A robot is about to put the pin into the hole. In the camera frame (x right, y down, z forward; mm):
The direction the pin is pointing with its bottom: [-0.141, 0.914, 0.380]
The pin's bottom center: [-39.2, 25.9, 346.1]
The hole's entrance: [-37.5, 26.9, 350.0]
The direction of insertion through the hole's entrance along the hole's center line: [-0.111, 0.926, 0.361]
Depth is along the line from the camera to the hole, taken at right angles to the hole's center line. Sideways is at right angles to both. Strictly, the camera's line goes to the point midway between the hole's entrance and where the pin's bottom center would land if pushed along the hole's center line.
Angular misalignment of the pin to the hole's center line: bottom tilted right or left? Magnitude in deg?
Left, 1.6°
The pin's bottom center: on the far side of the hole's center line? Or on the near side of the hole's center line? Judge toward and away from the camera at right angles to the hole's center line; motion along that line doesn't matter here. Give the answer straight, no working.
Near side
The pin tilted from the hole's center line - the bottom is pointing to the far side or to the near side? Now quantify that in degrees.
Far side, 1.3°
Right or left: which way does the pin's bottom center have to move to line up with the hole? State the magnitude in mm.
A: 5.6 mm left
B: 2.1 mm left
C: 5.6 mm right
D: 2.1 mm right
D
